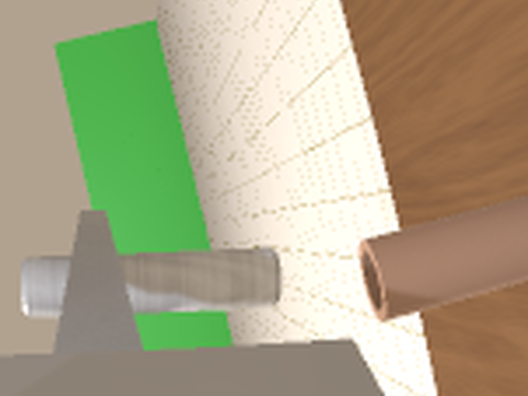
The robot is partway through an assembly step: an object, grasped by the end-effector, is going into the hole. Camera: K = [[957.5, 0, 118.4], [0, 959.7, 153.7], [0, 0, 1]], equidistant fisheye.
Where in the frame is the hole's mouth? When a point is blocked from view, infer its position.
[372, 281]

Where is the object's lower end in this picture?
[276, 276]

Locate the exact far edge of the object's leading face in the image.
[272, 277]

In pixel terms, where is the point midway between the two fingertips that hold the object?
[95, 273]

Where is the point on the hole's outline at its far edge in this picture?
[365, 282]

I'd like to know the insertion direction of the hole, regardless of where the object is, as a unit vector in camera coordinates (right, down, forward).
[0.97, -0.23, -0.01]

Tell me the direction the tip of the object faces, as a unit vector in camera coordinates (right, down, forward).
[1.00, -0.04, 0.03]

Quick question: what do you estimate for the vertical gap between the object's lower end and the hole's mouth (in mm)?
16 mm

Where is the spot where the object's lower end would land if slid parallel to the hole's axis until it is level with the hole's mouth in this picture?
[370, 252]

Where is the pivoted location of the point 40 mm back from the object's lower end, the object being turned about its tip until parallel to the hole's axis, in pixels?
[39, 332]

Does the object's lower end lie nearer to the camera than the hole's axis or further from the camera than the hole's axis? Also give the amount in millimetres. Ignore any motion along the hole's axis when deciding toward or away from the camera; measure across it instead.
Can't tell exactly from this view: probably between 8 mm nearer and 4 mm further. I'd look again from closer, or from another side.

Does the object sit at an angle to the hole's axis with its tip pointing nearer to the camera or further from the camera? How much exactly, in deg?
further, 4°

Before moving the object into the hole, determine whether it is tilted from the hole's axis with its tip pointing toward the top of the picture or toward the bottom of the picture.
down

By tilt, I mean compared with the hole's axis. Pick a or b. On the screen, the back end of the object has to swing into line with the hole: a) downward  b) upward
a

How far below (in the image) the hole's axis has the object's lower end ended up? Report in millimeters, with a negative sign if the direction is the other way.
-5

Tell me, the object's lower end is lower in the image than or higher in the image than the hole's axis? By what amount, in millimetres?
higher, 5 mm
